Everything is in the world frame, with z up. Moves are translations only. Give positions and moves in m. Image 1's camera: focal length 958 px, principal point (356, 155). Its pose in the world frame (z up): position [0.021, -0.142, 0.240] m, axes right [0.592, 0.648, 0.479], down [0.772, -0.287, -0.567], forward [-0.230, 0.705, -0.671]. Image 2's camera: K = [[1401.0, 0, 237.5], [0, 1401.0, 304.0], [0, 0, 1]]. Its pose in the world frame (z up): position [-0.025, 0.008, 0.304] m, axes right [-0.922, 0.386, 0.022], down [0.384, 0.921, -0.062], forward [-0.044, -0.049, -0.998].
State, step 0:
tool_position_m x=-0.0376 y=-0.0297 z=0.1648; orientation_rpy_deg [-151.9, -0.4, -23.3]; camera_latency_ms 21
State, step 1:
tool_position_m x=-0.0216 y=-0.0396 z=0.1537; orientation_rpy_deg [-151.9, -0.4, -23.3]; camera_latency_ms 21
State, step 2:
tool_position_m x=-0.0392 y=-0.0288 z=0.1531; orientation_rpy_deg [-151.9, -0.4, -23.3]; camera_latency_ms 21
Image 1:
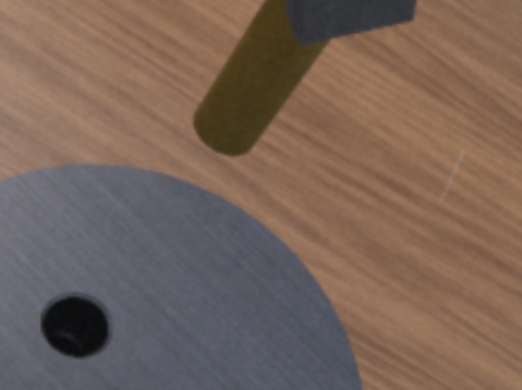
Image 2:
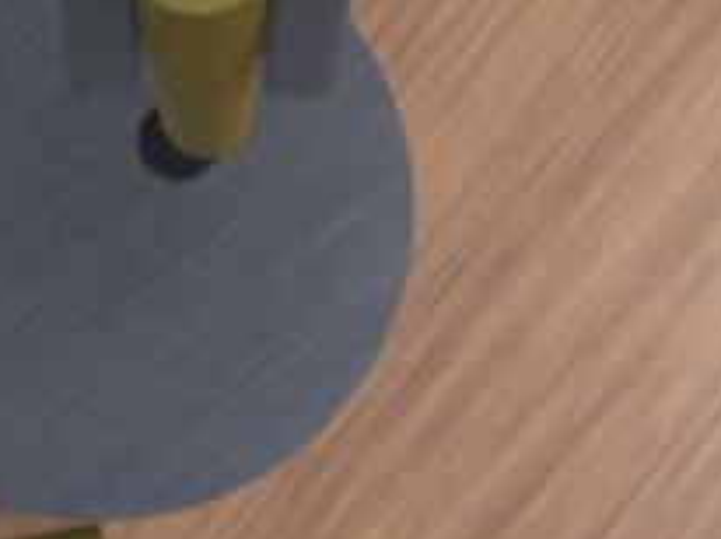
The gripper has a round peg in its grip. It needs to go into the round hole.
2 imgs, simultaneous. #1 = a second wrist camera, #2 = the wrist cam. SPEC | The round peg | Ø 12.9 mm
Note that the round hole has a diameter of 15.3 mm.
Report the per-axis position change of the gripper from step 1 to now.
x=-0.0176 y=0.0108 z=-0.0006

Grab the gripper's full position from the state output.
x=-0.0392 y=-0.0288 z=0.1531
